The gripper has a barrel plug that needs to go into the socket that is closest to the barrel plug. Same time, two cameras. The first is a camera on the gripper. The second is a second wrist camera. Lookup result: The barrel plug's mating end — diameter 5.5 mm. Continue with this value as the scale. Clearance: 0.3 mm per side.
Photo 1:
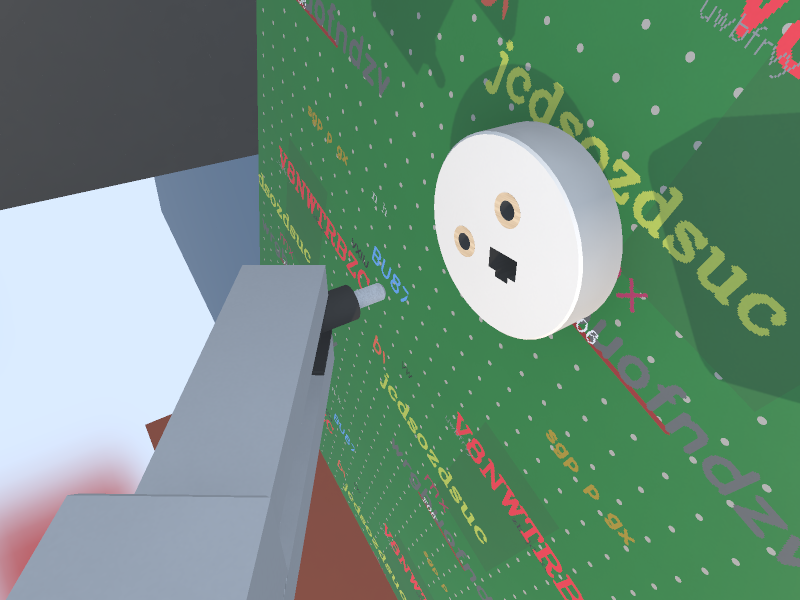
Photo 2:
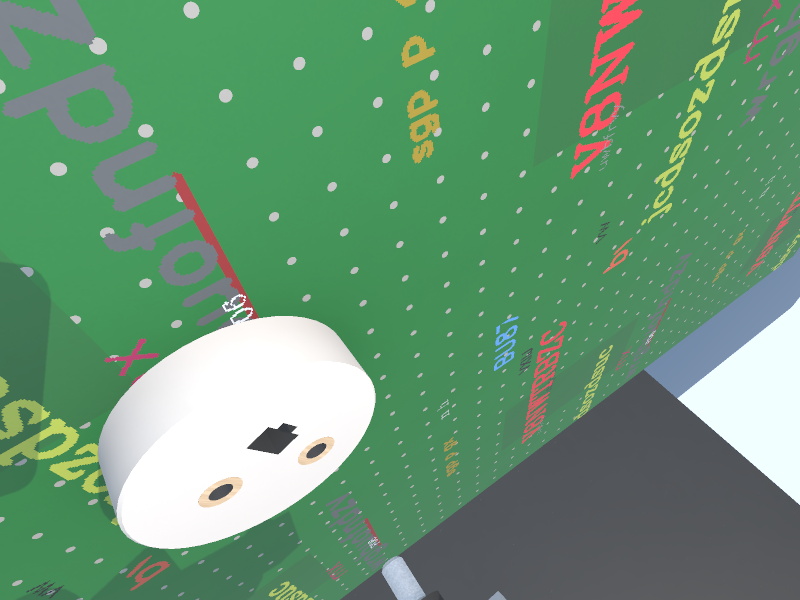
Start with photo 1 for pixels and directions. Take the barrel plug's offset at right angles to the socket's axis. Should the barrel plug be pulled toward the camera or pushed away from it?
pushed

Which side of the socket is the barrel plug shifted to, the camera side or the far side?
The camera side, 2 mm.

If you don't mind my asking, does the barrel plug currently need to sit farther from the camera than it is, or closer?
farther

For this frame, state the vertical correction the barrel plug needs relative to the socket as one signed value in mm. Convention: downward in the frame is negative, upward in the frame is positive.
+6 mm

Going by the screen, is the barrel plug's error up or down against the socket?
The error is down on the screen.

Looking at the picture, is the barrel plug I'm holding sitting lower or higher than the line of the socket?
lower
